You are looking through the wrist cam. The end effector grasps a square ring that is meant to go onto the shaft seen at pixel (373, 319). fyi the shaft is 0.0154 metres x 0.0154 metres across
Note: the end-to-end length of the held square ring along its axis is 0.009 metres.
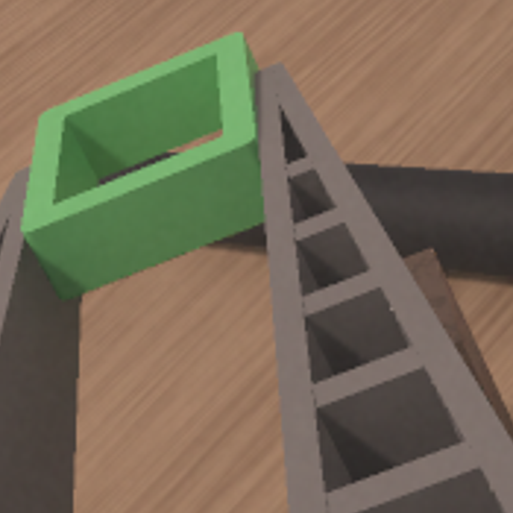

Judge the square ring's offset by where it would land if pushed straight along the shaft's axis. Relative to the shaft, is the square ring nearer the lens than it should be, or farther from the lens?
Farther
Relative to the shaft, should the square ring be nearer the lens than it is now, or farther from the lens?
Nearer
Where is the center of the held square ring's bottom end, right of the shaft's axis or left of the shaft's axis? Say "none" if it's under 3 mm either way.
Left
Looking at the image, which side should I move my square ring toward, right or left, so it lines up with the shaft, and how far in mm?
Right, 12.2 mm
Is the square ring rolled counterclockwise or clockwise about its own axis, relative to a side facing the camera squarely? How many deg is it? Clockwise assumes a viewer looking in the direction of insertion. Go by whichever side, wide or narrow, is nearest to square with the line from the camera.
13 degrees clockwise
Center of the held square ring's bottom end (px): (173, 192)
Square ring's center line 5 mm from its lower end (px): (152, 153)
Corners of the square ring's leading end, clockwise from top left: (73, 175), (273, 93), (292, 213), (58, 305)
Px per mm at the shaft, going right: 10.1
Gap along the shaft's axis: 15.9 mm
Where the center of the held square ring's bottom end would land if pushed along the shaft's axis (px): (235, 312)
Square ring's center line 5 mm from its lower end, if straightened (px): (152, 153)
